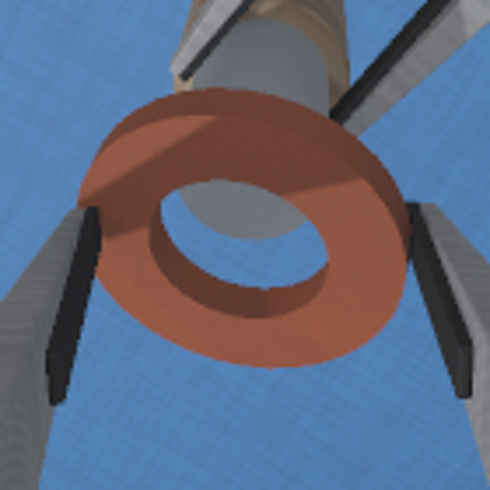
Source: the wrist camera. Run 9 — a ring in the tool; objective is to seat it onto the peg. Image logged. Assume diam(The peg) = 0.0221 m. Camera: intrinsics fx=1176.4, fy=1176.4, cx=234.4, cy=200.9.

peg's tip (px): [251, 171]
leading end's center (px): [247, 222]
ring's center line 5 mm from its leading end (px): [238, 248]
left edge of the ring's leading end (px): [90, 188]
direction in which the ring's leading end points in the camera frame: [0.24, -0.64, 0.73]
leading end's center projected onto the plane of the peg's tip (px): [252, 171]
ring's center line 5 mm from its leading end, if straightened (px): [245, 241]
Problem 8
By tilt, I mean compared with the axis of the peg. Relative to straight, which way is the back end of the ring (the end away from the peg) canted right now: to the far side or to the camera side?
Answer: Far side
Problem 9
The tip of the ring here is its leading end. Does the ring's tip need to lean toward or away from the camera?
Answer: It needs to lean away from the camera.
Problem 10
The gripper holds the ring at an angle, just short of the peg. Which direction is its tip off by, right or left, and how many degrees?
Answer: Right, 9.2 degrees
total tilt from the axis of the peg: 17.2°
